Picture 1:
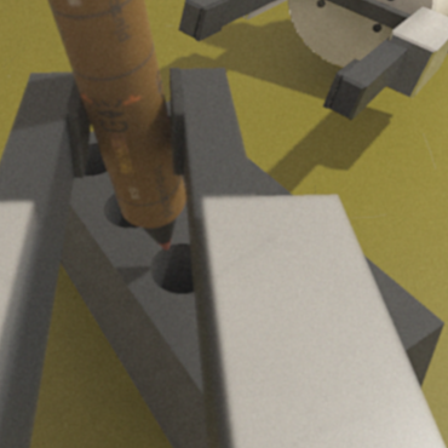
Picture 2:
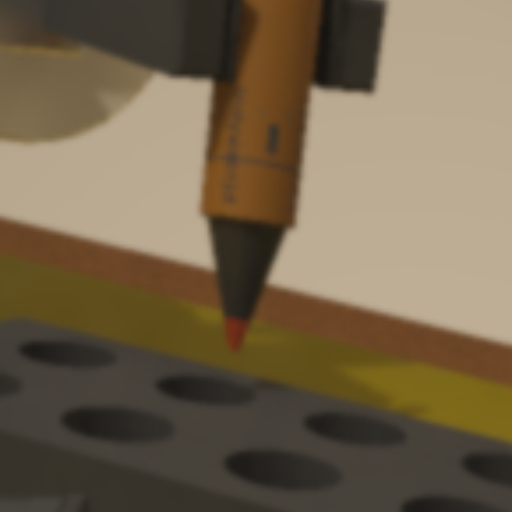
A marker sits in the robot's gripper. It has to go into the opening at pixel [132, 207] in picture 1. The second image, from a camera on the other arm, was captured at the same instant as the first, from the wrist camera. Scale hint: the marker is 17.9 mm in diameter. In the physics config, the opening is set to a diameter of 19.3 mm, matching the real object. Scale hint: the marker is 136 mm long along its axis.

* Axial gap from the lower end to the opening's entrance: 8 mm

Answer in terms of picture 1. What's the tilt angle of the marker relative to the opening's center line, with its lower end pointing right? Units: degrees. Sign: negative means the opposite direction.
7

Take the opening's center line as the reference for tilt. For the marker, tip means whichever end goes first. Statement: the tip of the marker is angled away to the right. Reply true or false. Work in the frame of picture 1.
true

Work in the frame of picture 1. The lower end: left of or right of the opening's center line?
Right

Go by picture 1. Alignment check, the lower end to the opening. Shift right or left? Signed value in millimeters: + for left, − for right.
9
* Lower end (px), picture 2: (234, 350)
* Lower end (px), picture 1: (166, 247)

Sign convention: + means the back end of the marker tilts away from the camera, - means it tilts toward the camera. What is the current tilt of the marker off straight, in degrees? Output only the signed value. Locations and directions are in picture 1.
-9
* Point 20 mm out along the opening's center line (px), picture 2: (370, 321)
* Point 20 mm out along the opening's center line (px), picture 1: (127, 162)
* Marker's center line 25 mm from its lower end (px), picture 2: (248, 214)

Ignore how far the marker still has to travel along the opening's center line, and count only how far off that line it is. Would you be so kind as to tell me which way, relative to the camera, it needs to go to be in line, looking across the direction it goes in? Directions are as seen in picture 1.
Away from the camera

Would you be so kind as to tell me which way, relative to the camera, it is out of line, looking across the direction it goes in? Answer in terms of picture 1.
Toward the camera
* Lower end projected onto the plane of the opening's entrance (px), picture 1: (167, 265)
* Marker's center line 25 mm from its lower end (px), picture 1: (151, 196)
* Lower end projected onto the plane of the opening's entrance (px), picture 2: (229, 391)
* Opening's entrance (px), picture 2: (354, 429)

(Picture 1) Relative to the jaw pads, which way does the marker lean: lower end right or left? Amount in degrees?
9 degrees right

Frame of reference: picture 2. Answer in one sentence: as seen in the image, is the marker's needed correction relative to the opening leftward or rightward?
Its needed correction is rightward.

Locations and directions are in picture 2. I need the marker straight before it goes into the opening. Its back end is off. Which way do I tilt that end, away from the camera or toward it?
Toward the camera.

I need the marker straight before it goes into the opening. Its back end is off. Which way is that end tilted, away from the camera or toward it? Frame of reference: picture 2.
Away from the camera.
